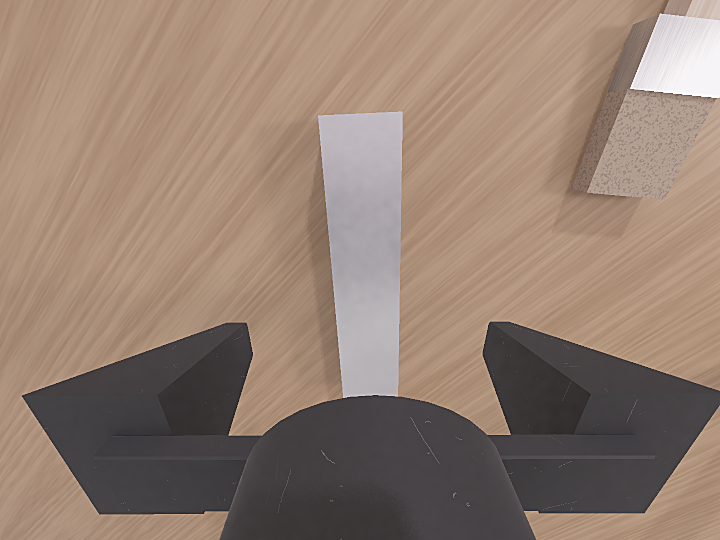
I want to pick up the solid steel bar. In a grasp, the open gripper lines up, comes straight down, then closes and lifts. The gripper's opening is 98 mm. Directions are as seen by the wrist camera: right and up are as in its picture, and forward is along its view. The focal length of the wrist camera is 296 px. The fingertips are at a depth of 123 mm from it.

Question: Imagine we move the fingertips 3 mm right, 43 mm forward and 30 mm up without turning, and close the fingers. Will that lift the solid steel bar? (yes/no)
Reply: yes

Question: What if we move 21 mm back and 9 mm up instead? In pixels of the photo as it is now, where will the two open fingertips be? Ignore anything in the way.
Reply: (228, 326) and (510, 325)

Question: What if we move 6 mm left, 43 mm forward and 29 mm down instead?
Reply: (268, 373) and (443, 372)

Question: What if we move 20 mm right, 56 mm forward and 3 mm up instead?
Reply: (318, 312) and (479, 311)
